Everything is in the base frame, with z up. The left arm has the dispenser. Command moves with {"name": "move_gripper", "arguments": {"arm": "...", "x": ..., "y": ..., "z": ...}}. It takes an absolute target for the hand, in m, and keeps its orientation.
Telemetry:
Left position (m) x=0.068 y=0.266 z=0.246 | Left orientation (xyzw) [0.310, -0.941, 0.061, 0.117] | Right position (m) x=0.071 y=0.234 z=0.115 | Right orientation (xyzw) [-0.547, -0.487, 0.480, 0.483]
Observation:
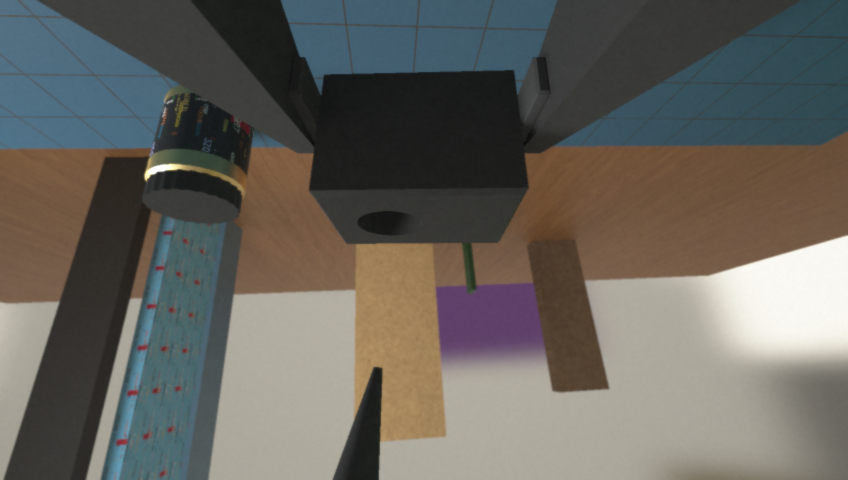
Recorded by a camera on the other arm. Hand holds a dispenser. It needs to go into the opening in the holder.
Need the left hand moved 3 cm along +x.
{"name": "move_gripper", "arguments": {"arm": "left", "x": 0.098, "y": 0.266, "z": 0.246}}
